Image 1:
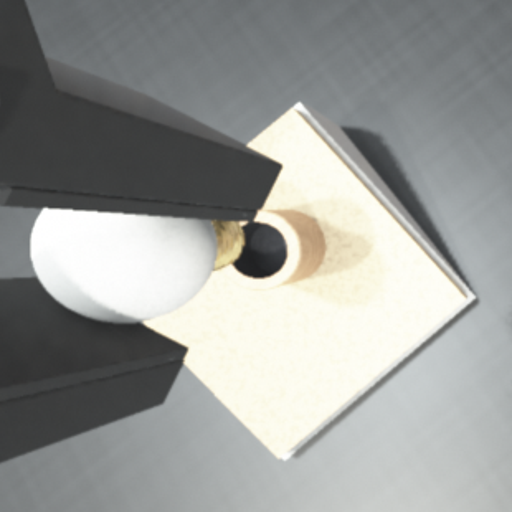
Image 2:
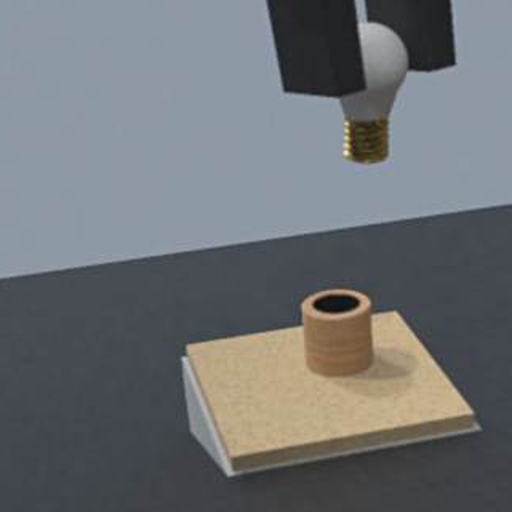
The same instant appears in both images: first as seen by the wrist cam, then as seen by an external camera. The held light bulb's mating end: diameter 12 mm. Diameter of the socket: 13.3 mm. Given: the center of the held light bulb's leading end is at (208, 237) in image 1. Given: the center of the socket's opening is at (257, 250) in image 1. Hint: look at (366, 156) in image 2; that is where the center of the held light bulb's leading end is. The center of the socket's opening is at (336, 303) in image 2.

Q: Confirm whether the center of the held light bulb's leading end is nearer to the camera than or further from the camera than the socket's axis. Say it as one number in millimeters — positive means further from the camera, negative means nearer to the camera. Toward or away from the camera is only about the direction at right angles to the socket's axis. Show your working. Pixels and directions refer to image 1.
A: Image 1: leading end at (208, 237), socket at (257, 250)
Image 2: leading end at (366, 156), socket at (336, 303)
Let g be the gap along the axis, d the offset away from image 1's camera, and s the offset downward in image 1
s ≈ -3.6 mm
In image 1 it looks 7.0 mm out along the axis: 0.38 g + 0.92 d + 0.02 s = 7.0
In image 2 it looks 37.6 mm out along the axis: 0.91 g + 0.14 d - 0.4 s = 37.6
Solving: g = 41.2 mm, d = -9.3 mm
Answer: -9.3
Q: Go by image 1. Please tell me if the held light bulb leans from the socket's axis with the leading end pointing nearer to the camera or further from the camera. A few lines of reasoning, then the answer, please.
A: If it were straight, the held light bulb would be seen about 25° from end-on
It's seen about 22° from end-on
Its rear end leans 25 - 22 = 3° nearer to the camera, so its leading end points further from the camera
Answer: further
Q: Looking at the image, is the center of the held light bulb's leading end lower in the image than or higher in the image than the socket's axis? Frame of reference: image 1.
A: higher
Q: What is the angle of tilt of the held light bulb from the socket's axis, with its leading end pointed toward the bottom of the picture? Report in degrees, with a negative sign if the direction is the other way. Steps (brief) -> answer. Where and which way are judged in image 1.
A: Leading end at (208, 237)
30 mm back along its center line: (109, 250)
If it were straight, that would be at (94, 248)
The difference has a component of 3.9 px toward the bottom of the picture
At about 7.65 px/mm, that's 3.9 / 7.65 = 0.5 mm
Its rear end leans asin(0.5 / 30) = 1° that way, so its leading end points toward the top of the picture
Answer: -1
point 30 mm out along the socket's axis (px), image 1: (189, 260)
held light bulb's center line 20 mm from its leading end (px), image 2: (367, 83)
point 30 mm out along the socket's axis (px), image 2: (330, 199)
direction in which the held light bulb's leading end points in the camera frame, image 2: [0.01, 0.93, 0.37]
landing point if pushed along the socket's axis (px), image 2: (373, 301)
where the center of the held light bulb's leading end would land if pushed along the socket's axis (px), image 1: (297, 229)
